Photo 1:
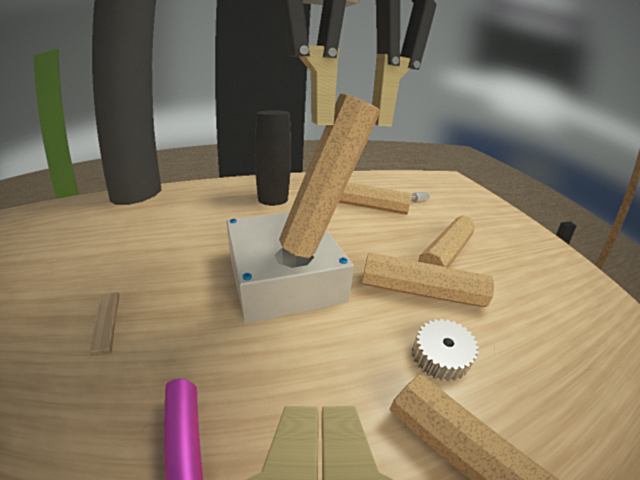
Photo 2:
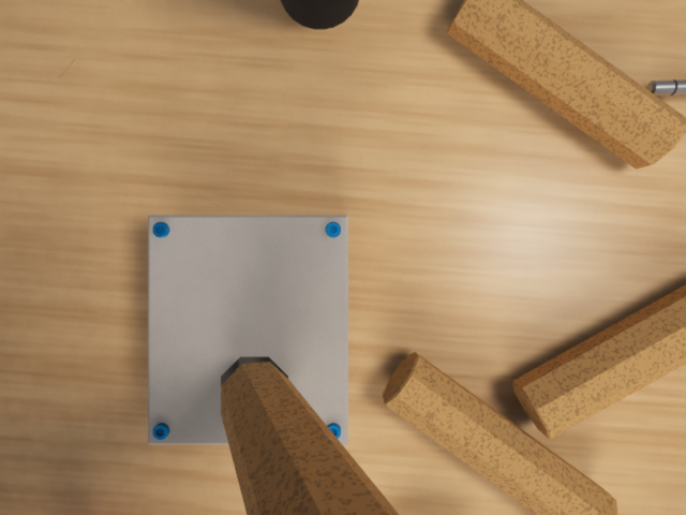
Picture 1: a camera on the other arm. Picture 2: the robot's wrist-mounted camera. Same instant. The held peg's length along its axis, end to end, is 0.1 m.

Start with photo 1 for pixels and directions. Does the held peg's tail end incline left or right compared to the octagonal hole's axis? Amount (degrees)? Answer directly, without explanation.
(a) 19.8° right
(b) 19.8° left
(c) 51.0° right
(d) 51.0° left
a

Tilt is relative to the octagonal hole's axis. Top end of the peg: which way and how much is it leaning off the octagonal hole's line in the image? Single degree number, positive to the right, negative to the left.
19.8°
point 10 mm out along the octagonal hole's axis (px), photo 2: (248, 399)

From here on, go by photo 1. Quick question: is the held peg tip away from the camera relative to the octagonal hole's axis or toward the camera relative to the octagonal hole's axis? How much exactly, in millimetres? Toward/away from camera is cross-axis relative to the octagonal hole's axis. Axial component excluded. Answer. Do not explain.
away, 0.7 mm
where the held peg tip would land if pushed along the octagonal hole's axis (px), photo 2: (258, 389)
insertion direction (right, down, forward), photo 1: [-0.06, 0.85, 0.52]

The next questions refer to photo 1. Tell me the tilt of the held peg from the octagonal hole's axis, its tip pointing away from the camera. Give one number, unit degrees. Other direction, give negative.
-5.2
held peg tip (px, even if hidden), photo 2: (255, 395)
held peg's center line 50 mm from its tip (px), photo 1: (326, 178)
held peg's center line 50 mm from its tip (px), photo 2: (288, 459)
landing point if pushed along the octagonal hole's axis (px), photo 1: (296, 255)
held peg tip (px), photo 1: (296, 247)
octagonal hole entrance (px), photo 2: (254, 390)
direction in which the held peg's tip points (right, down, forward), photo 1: [-0.39, 0.84, 0.39]
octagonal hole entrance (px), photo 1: (294, 256)

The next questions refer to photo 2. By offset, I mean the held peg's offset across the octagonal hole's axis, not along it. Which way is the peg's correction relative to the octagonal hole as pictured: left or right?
Left

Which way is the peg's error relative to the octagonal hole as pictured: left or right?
Right
